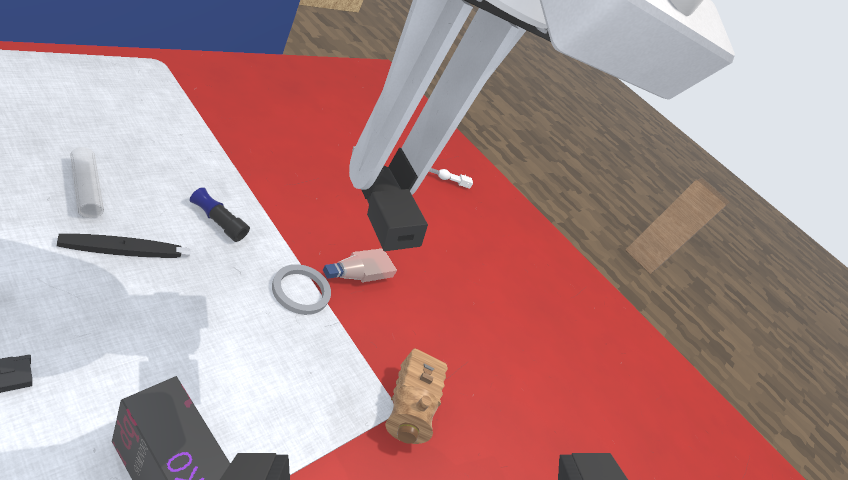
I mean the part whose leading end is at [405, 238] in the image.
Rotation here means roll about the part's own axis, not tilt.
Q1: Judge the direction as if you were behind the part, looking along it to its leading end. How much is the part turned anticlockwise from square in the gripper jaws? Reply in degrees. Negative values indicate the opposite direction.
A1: -17
